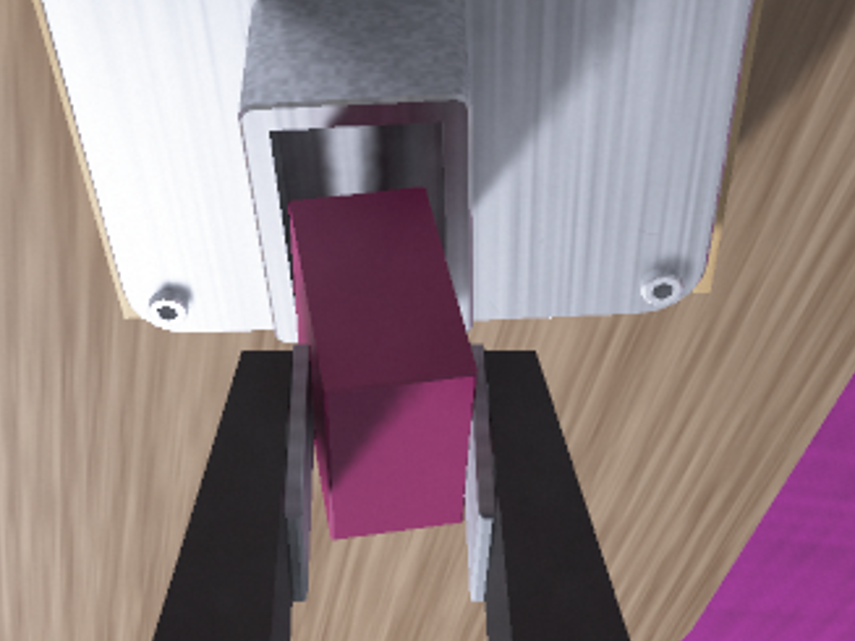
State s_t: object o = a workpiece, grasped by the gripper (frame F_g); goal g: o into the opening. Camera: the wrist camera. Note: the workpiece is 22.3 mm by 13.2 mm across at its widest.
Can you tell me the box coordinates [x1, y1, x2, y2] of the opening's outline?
[268, 122, 447, 327]
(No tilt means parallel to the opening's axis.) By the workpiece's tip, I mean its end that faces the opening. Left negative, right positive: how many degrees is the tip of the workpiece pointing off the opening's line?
-10°
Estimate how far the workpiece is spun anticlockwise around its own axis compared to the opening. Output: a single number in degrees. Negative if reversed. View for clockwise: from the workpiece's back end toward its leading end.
-3
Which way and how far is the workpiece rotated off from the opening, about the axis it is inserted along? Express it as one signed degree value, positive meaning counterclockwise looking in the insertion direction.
-3°
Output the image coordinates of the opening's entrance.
[364, 232]
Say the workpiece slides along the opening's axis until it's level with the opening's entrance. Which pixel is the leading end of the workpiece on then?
[358, 265]
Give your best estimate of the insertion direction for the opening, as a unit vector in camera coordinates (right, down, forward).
[0.00, -0.76, 0.65]
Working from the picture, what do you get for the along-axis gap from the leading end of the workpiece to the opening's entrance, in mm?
2 mm
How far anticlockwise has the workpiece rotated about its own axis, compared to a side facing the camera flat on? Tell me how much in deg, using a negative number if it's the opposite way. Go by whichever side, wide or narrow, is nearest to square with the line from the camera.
-9
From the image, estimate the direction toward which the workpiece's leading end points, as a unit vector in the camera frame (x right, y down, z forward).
[-0.17, -0.78, 0.61]
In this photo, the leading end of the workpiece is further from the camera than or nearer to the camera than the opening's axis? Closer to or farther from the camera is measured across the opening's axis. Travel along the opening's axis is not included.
further
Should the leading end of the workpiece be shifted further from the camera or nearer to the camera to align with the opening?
nearer
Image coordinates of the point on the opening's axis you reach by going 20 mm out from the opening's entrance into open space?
[363, 376]
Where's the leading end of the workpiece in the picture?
[357, 276]
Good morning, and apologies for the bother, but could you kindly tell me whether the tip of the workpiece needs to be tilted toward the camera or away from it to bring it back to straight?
Away
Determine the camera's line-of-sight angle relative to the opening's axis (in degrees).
40°
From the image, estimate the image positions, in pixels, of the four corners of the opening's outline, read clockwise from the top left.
[268, 130], [442, 122], [447, 320], [297, 327]
